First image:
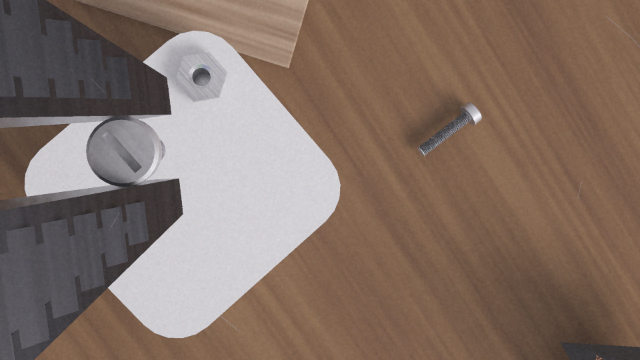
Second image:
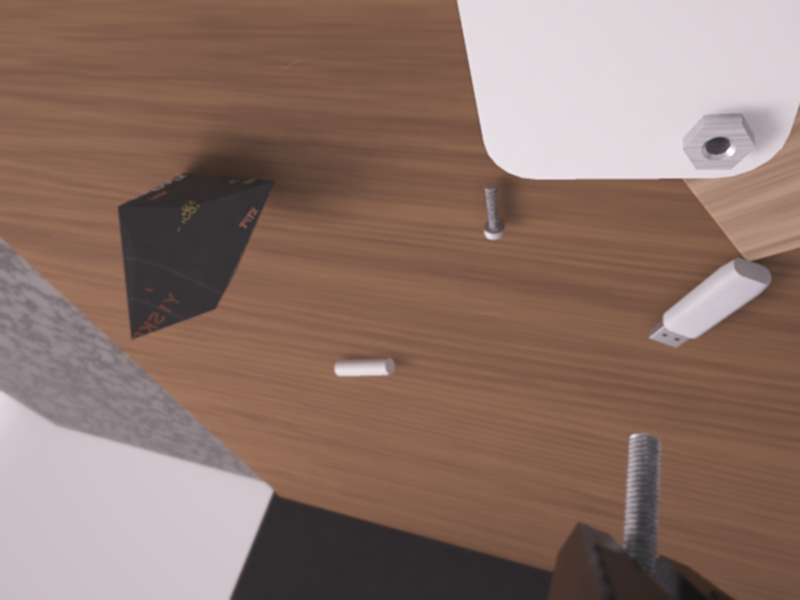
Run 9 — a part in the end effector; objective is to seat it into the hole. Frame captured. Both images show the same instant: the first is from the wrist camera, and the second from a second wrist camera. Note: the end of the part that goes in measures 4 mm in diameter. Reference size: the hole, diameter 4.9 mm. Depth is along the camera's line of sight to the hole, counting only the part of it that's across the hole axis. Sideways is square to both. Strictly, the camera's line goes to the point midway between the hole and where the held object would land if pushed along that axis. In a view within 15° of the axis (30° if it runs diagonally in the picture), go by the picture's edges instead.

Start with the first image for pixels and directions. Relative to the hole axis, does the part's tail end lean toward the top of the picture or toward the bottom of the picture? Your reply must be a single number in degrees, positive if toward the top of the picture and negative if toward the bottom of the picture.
1

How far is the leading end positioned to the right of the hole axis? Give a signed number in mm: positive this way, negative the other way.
-3.1

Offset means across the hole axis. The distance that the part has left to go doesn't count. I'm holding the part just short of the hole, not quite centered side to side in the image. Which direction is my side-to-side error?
Leftward.

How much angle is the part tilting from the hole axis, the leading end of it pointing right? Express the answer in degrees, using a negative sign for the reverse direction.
0

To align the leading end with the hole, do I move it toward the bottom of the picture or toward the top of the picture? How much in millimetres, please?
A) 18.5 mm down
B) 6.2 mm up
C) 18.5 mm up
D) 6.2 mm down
C

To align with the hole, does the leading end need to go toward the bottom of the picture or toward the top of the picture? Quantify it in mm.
18.5 mm up
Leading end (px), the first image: (152, 150)
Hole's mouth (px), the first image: (201, 76)
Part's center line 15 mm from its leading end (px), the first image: (135, 151)
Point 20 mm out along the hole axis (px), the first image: (196, 67)
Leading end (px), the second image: (645, 439)
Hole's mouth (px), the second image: (718, 148)
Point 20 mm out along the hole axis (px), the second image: (719, 215)
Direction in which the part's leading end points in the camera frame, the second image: [0.27, -0.81, 0.52]
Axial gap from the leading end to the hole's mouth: 76.3 mm
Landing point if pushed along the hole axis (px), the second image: (664, 94)
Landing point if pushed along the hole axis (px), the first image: (190, 145)

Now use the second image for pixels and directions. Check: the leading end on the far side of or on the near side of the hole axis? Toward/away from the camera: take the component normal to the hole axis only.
Near side

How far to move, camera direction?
15.7 mm away from the camera.
